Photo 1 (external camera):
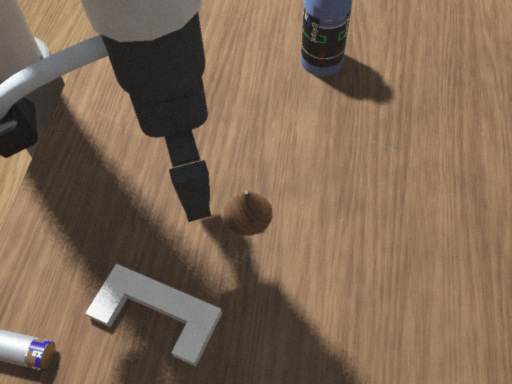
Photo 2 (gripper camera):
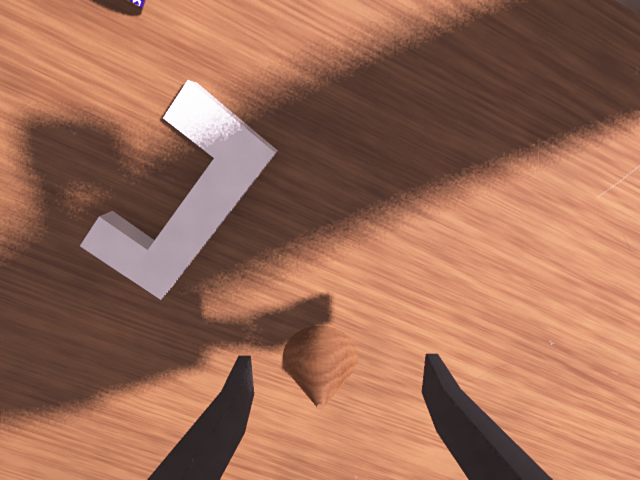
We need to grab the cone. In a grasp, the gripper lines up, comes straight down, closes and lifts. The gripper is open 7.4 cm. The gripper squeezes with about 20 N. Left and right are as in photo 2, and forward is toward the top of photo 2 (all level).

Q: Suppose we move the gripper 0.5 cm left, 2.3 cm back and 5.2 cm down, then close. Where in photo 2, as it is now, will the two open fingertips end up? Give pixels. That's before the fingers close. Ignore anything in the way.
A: [262, 346] and [385, 344]

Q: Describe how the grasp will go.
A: The fingers miss it, and close on air.

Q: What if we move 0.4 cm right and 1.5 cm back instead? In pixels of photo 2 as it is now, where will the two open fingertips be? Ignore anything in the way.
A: [262, 401] and [427, 399]

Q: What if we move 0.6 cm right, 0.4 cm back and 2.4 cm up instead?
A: [258, 429] and [458, 427]

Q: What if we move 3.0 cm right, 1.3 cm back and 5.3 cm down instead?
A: [321, 331] and [446, 330]

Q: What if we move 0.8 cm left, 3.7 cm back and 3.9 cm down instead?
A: [254, 379] and [383, 378]
